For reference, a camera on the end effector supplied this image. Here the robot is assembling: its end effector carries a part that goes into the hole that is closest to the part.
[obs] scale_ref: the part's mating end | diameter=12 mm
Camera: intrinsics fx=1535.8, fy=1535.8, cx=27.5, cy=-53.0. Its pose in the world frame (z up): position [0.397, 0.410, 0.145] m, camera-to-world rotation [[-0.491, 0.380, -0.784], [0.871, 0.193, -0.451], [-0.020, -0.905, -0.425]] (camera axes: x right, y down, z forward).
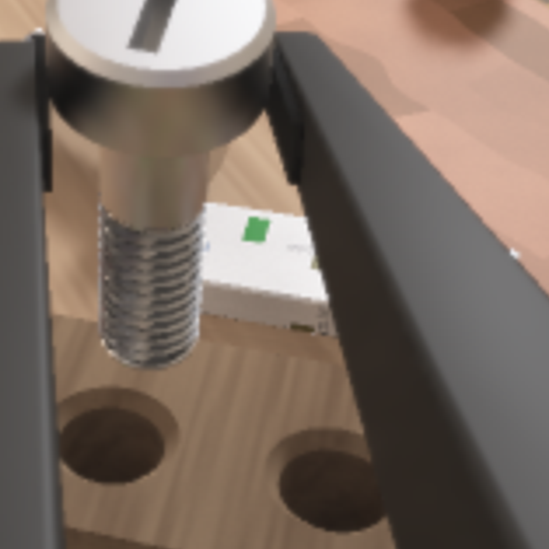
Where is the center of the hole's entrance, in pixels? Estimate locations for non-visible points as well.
(111, 433)

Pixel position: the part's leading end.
(147, 332)

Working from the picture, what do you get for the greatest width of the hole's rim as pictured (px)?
107 px

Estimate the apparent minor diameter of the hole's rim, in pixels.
76 px

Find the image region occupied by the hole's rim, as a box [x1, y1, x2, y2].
[57, 396, 164, 472]

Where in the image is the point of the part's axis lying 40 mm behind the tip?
(157, 77)

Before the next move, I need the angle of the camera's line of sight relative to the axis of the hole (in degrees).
47.3 degrees

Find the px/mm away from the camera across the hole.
5.7

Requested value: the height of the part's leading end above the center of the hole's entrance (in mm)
17 mm

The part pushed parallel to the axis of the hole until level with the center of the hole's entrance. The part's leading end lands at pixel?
(146, 445)

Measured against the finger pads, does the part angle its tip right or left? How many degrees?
Right, 0.4 degrees

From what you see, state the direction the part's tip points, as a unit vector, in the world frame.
[-0.17, -0.10, -0.98]

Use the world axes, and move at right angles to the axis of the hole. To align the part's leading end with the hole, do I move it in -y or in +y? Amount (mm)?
-y, 5 mm

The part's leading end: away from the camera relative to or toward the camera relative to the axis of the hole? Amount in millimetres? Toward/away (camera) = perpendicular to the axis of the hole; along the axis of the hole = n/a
Toward, 2 mm

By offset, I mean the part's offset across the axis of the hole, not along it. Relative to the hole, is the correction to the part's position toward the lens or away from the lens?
Away from the lens

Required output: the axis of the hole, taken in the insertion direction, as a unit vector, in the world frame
[0.00, 0.00, -1.00]

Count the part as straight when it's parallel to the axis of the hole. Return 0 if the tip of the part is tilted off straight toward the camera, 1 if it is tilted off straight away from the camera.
1

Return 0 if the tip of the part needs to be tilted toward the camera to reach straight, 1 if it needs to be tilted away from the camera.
0

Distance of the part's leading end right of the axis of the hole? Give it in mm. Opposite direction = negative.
4

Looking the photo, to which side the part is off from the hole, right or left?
Right
